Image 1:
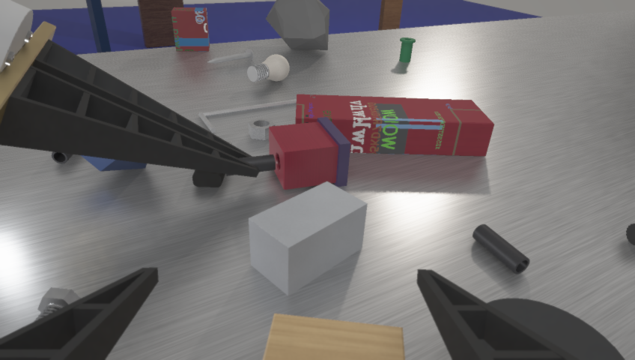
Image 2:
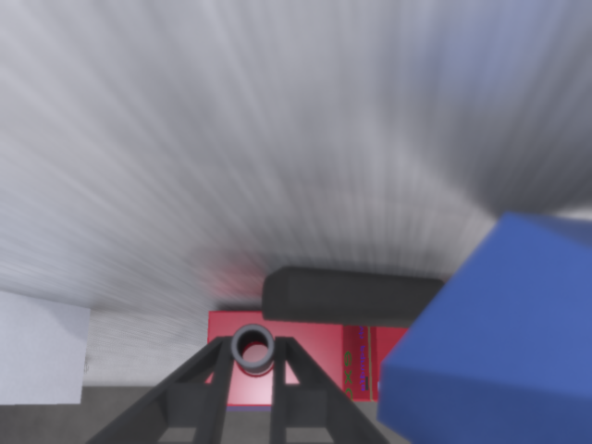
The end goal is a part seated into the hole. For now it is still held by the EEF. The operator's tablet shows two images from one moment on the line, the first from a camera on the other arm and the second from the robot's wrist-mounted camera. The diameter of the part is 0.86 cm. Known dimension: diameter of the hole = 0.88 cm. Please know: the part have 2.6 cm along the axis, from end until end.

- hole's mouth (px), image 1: [277, 161]
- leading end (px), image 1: [273, 162]
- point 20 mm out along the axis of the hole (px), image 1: [241, 166]
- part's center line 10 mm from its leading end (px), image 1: [255, 164]
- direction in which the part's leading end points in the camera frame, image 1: [0.94, -0.13, 0.30]
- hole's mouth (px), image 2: [256, 355]
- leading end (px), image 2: [255, 355]
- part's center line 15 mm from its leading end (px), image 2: [254, 350]
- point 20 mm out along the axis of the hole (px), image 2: [253, 349]
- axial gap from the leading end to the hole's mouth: 2.3 mm
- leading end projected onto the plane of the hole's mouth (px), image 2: [256, 355]
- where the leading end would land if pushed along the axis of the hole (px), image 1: [277, 161]

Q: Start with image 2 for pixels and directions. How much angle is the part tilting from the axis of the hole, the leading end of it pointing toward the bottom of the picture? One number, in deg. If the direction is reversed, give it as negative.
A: 0
